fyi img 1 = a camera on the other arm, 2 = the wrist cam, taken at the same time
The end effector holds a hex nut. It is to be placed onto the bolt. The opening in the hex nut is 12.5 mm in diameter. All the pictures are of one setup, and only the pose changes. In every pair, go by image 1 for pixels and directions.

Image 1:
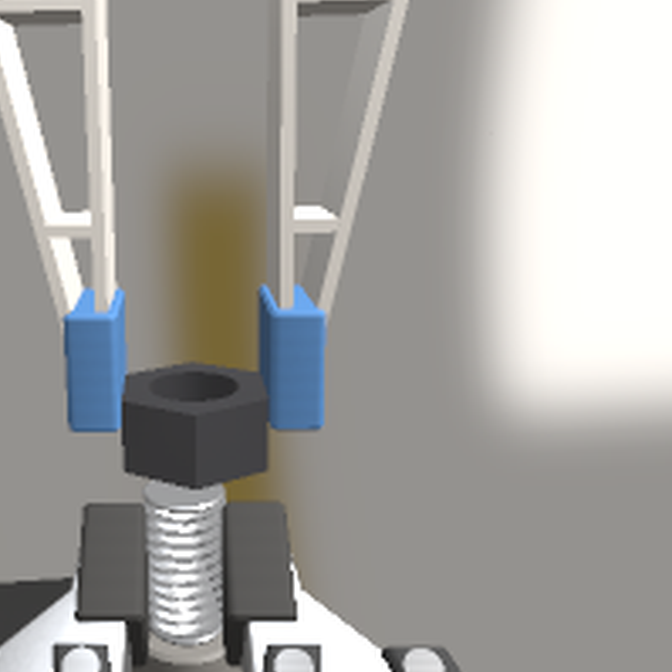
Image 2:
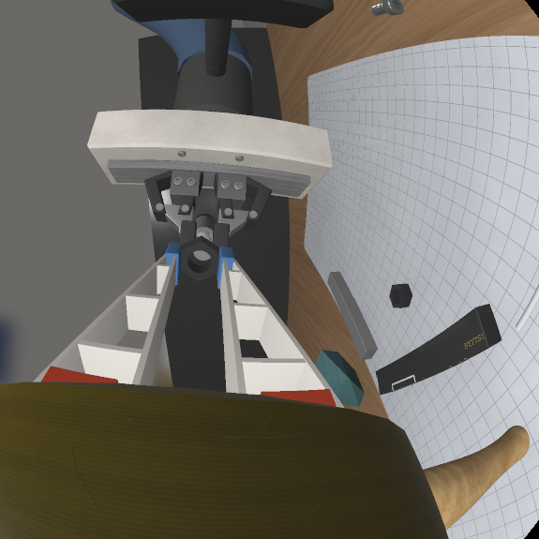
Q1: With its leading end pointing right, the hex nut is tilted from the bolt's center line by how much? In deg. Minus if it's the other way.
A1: 0
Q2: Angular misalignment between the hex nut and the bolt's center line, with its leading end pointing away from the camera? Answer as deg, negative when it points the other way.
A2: 0
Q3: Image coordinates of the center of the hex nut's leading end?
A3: (194,455)
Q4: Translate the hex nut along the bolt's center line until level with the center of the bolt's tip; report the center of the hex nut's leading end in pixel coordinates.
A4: (195,488)

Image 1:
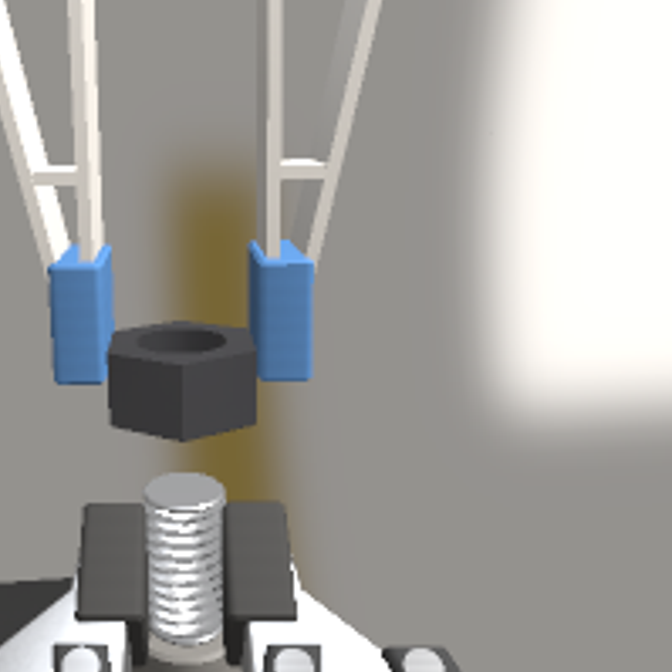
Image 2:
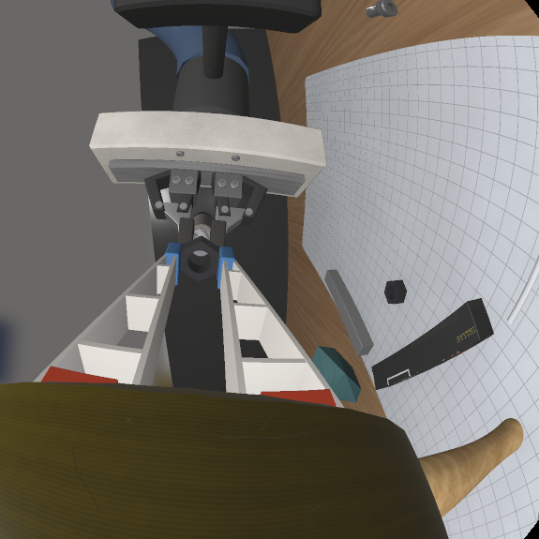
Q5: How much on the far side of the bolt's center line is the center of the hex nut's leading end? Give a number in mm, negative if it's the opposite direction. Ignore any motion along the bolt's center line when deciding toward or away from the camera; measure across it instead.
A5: 0
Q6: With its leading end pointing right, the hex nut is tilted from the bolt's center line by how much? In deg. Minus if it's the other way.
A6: 0
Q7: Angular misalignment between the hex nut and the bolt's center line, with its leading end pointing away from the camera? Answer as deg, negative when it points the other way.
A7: 0
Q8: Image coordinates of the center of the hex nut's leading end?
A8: (182,411)
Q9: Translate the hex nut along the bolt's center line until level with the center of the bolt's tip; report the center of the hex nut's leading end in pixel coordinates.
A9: (183,488)

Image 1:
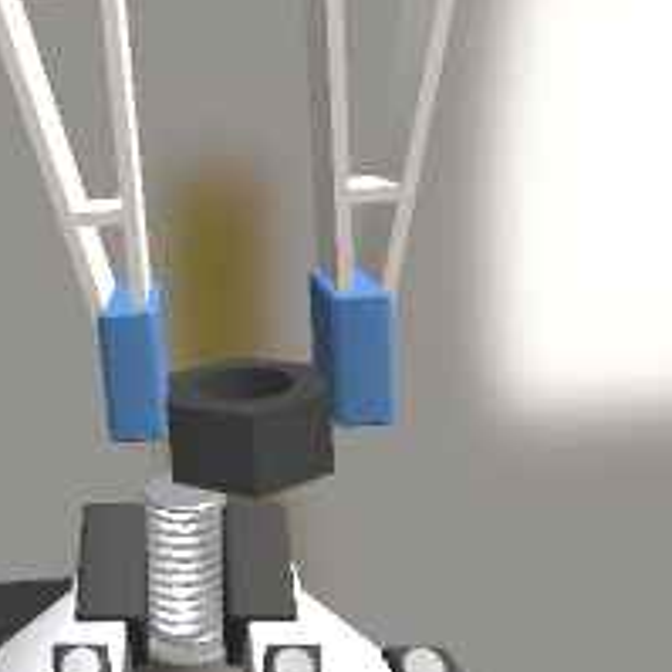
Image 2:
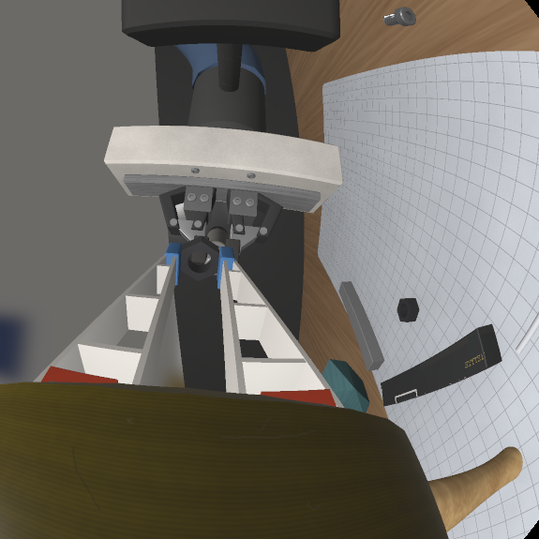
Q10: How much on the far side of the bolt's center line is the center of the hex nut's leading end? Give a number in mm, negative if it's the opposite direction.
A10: -10
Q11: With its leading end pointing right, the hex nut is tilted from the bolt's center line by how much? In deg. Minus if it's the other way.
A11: 4
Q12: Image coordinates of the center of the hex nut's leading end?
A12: (249,460)
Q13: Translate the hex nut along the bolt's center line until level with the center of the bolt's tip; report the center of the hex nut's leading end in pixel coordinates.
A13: (249,523)

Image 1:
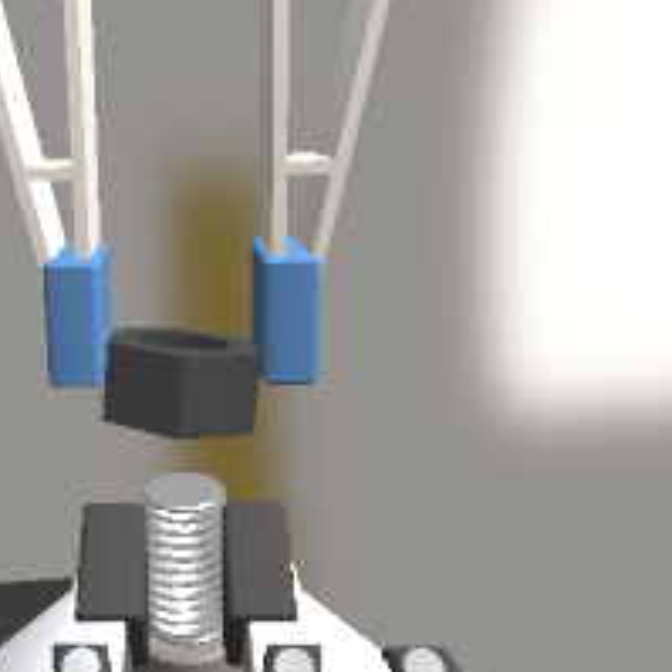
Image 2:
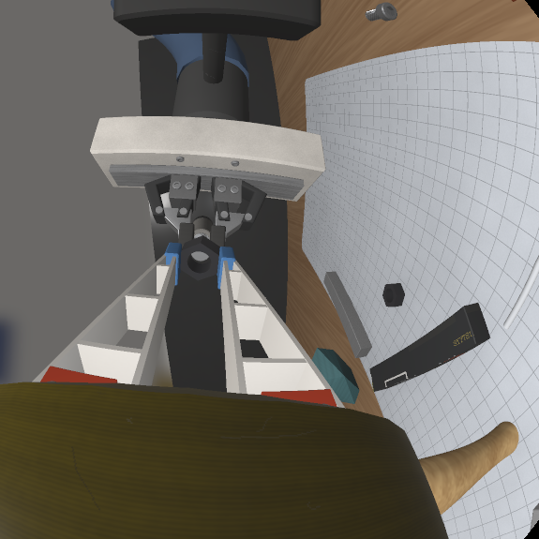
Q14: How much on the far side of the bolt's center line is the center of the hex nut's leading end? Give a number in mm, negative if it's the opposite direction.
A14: -4
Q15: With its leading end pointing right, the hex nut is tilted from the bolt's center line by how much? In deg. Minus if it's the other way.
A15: -6
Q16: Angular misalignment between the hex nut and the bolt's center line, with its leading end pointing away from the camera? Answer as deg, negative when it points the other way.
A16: -6
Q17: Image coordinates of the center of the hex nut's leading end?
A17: (177,416)
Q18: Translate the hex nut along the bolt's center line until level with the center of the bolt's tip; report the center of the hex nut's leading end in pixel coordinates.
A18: (179,502)
